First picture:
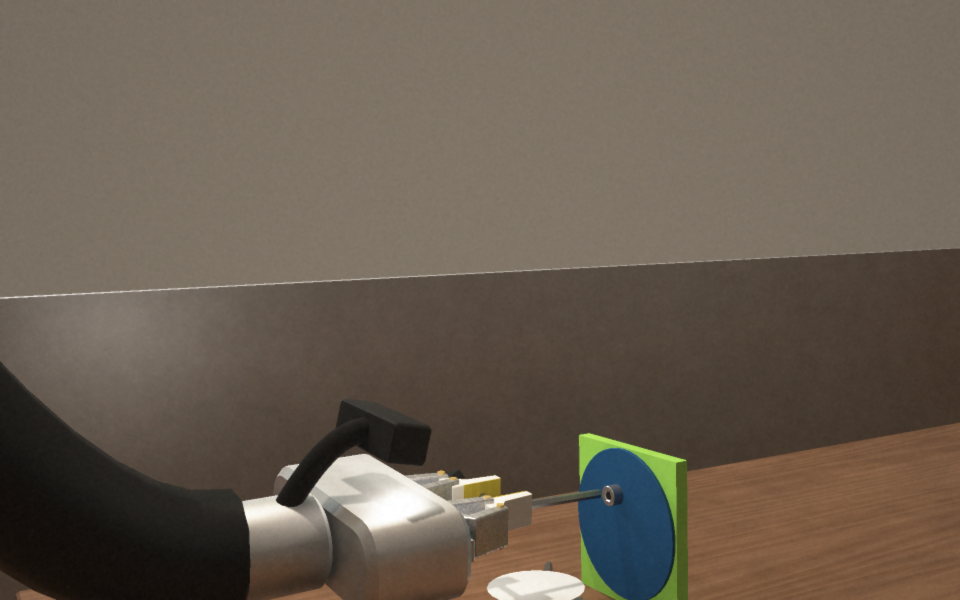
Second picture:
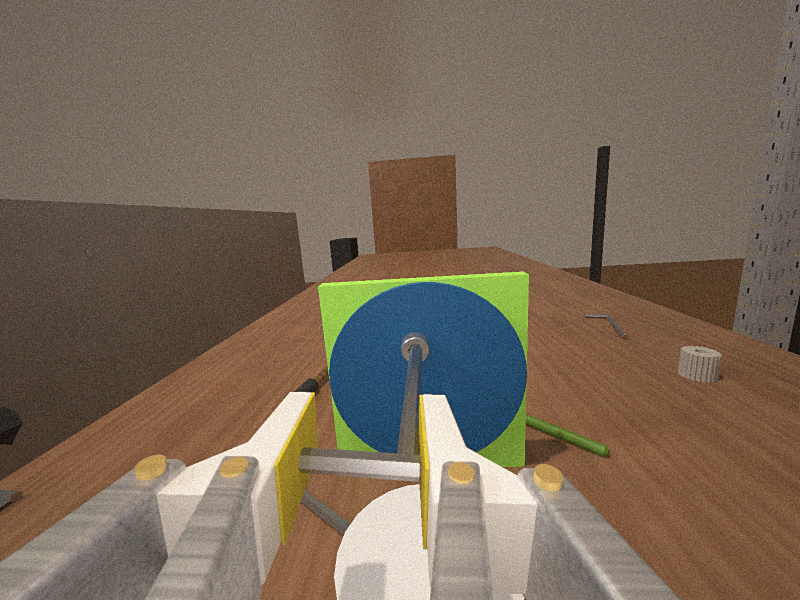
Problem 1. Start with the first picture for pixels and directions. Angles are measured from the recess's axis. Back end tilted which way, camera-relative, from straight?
Away from the camera.
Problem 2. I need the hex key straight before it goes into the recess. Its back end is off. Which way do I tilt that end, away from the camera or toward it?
Toward the camera.
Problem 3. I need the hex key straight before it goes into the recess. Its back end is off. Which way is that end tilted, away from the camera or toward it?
Away from the camera.
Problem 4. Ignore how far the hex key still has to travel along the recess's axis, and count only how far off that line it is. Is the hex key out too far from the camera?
No
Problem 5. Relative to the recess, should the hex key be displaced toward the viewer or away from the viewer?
Away from the viewer
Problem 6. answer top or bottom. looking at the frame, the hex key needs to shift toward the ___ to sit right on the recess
bottom
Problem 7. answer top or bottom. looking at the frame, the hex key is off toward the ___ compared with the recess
top
